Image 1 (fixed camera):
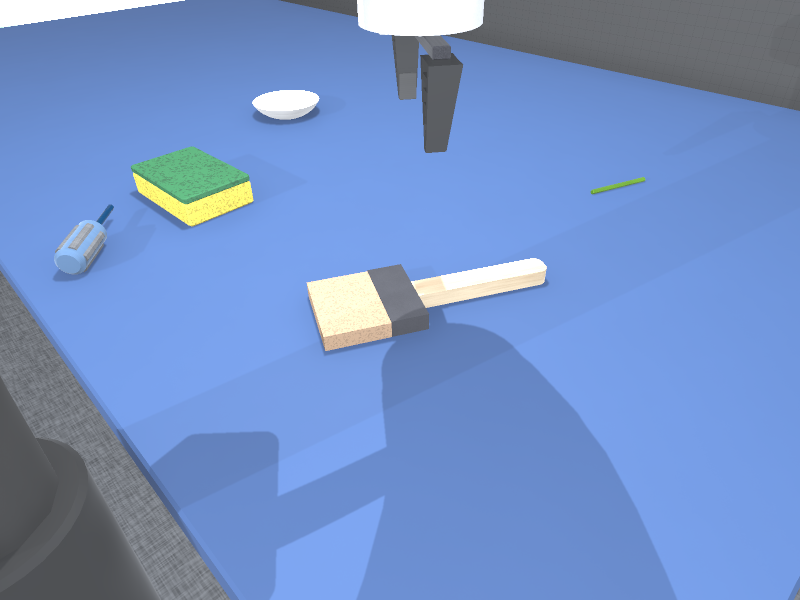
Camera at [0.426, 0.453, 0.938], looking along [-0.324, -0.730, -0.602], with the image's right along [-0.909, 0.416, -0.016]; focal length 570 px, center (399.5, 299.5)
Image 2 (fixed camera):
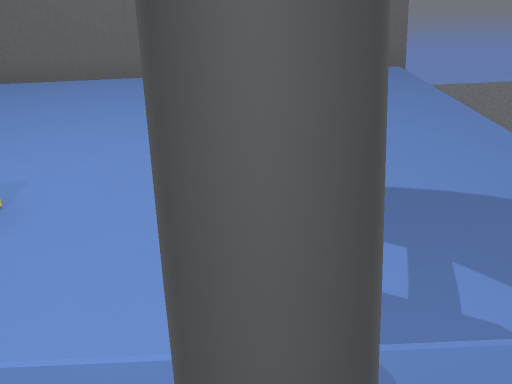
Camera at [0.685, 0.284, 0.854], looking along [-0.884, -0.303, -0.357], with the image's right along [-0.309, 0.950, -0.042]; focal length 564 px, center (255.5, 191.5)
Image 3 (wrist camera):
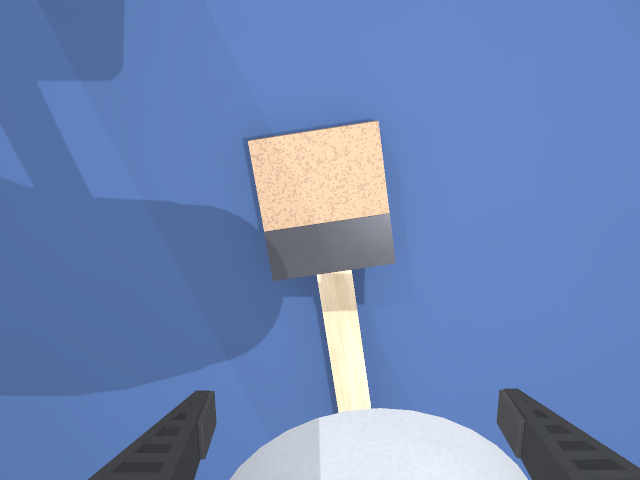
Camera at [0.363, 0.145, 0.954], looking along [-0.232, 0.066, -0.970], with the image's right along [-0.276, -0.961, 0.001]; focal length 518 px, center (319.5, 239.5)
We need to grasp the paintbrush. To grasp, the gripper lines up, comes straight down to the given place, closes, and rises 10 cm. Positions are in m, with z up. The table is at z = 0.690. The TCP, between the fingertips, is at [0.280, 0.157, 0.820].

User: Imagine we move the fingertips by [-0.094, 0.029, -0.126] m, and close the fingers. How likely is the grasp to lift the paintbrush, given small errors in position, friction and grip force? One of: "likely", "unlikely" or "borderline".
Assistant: borderline
